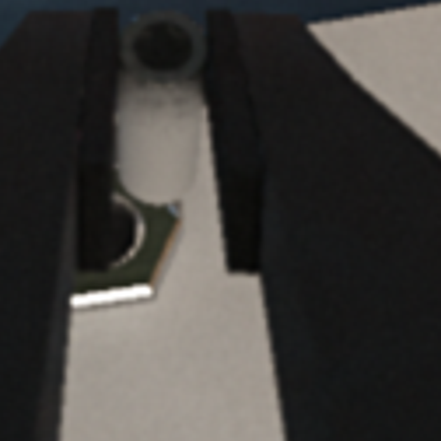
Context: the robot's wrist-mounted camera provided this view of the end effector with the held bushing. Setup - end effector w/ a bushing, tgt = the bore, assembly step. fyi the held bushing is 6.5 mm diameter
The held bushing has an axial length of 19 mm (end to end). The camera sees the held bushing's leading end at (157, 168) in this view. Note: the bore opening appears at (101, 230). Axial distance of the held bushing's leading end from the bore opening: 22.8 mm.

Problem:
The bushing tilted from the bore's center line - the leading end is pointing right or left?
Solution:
Left
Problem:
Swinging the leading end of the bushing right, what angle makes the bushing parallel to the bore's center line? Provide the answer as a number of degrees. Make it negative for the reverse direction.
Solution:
+8
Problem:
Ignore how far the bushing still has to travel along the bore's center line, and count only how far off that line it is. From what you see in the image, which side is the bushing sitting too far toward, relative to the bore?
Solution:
The right
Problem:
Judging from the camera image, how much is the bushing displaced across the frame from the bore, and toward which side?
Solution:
6.5 mm toward the right
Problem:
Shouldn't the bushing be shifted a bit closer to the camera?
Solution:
No
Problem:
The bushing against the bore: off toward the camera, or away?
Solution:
toward the camera
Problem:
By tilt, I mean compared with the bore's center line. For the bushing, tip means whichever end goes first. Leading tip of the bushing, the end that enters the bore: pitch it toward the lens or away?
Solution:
Toward the lens
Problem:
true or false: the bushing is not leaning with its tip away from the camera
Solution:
false
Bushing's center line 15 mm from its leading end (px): (162, 72)
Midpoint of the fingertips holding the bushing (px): (161, 47)
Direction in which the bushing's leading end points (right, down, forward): [0.02, 0.57, 0.82]
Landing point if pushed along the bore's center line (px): (187, 278)
